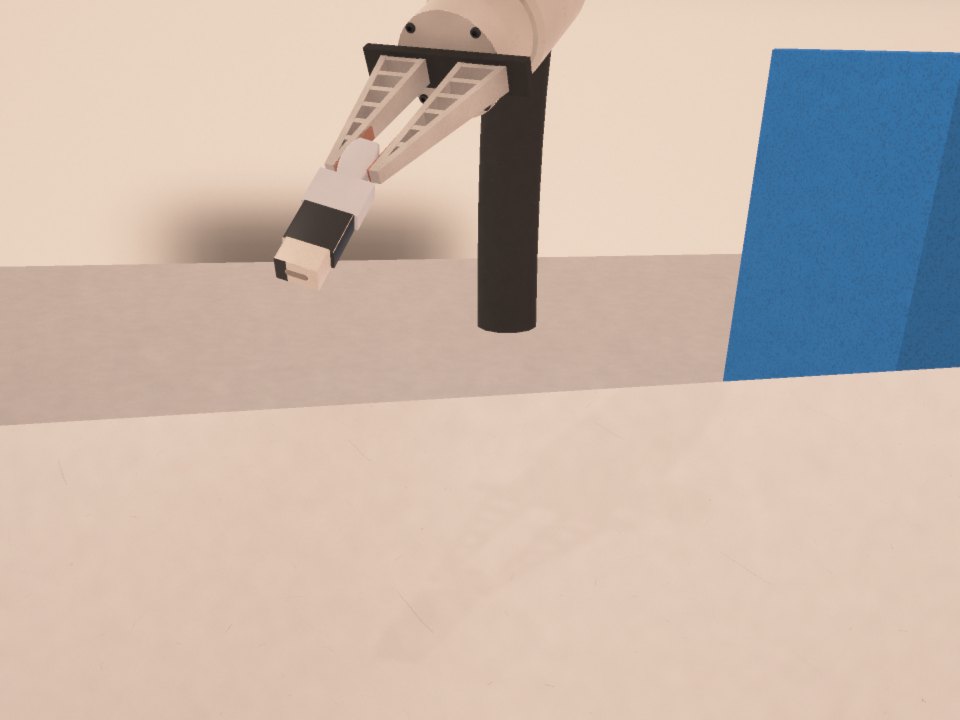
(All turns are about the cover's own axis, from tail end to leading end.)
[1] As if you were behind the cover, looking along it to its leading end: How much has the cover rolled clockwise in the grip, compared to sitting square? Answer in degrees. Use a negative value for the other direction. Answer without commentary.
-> -17

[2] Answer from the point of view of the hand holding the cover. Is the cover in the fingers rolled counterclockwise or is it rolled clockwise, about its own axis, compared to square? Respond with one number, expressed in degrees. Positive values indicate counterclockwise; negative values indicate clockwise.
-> 17
